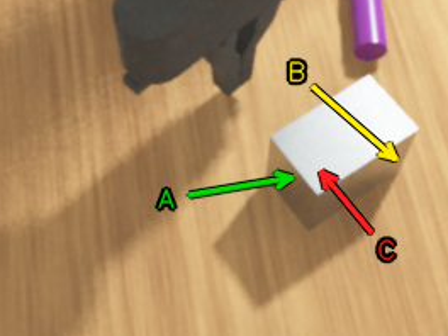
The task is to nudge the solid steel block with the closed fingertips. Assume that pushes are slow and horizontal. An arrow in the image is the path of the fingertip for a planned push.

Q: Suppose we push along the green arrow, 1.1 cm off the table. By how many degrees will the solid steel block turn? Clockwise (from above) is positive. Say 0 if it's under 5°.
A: 0
